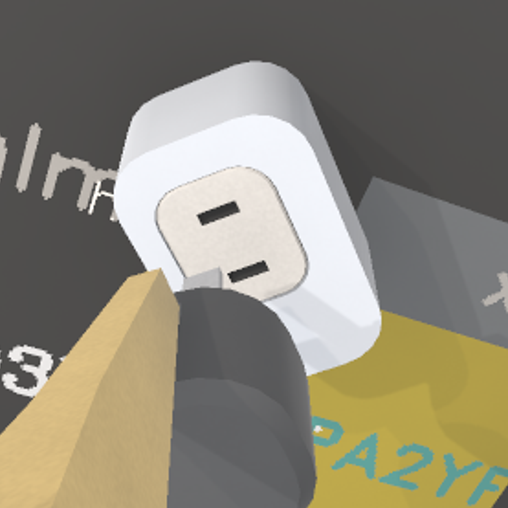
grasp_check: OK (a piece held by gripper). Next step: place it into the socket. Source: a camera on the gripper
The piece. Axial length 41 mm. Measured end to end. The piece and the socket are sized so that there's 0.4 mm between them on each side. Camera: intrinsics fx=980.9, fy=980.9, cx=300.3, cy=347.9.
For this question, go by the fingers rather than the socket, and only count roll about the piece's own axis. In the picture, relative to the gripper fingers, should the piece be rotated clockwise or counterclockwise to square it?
It should be rotated clockwise.

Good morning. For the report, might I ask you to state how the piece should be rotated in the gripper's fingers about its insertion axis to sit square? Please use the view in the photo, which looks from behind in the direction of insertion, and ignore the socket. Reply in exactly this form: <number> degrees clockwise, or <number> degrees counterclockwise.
2 degrees clockwise

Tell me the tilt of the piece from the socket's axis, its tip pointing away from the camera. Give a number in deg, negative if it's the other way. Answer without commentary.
0

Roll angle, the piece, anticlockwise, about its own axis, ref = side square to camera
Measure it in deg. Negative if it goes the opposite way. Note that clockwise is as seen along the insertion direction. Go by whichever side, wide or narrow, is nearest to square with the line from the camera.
24

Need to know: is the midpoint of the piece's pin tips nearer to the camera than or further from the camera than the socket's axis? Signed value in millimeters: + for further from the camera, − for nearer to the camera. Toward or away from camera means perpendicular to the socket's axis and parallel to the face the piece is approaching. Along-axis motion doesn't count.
5

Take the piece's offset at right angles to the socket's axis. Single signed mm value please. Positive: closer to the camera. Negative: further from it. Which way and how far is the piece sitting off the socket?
-5

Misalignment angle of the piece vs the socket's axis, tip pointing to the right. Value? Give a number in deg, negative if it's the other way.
-1

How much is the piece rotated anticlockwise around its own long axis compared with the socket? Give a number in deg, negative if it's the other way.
-2

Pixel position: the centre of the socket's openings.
(233, 243)

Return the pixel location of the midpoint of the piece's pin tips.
(218, 305)

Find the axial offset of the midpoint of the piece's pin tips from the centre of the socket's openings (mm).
11 mm

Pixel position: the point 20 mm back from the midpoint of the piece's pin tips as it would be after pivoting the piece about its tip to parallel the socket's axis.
(214, 381)

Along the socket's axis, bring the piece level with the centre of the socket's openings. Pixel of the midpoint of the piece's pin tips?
(220, 268)
